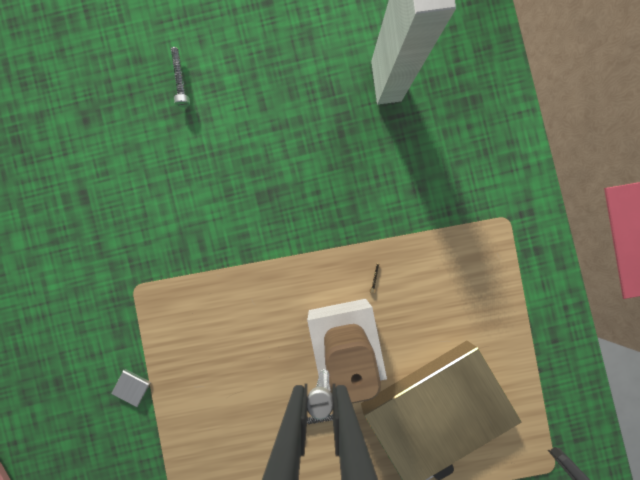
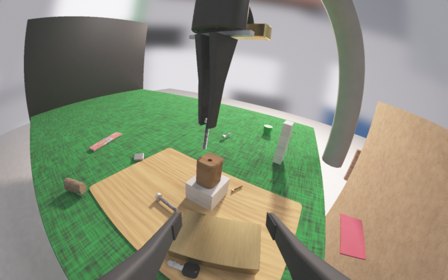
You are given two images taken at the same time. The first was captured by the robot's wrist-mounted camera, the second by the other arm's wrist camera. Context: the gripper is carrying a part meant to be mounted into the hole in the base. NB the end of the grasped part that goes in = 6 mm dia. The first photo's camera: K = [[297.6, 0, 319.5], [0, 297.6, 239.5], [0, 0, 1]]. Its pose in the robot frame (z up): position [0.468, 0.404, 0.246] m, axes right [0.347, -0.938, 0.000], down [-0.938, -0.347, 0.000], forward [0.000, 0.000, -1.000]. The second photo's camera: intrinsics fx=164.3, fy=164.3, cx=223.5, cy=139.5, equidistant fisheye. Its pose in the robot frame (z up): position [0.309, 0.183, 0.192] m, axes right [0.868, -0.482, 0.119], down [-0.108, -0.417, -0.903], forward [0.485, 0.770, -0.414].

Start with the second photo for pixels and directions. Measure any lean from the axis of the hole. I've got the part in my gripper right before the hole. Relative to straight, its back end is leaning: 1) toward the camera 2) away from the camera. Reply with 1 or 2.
2
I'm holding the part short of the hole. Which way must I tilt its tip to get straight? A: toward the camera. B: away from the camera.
B
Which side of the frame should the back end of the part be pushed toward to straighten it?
Left
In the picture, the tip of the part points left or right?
left
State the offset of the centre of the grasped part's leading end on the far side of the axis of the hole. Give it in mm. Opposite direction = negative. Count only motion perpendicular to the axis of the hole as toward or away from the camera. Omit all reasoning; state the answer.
+17.6
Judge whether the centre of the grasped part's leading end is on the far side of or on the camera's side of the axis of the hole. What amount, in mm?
far side, 17.6 mm
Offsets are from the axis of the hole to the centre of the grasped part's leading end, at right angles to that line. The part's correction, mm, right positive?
9.8 mm
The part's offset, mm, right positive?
-9.8 mm
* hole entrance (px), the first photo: [356, 379]
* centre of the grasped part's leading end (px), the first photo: [324, 374]
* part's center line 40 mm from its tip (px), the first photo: [320, 400]
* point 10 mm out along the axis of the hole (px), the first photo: [358, 387]
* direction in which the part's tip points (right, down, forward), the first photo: [0.06, 0.16, 0.99]
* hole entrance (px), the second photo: [209, 160]
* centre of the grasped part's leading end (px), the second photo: [203, 149]
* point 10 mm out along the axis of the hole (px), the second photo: [210, 154]
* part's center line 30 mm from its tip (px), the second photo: [207, 129]
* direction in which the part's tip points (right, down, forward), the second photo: [-0.18, 0.95, 0.26]
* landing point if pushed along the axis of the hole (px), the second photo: [203, 153]
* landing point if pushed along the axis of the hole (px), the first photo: [324, 369]
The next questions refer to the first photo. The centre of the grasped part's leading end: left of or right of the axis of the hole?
left
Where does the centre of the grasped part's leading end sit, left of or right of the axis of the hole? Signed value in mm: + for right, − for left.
-18.1
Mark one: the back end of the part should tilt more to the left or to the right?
right
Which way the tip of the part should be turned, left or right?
It should be turned to the left.
